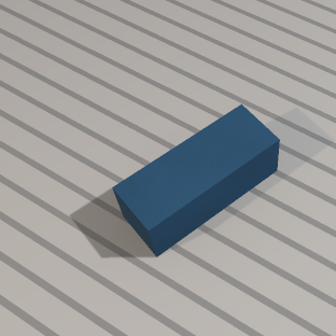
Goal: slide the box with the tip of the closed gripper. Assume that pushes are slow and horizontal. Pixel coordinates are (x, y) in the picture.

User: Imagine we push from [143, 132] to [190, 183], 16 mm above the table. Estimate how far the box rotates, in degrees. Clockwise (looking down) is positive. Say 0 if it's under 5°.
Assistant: -16
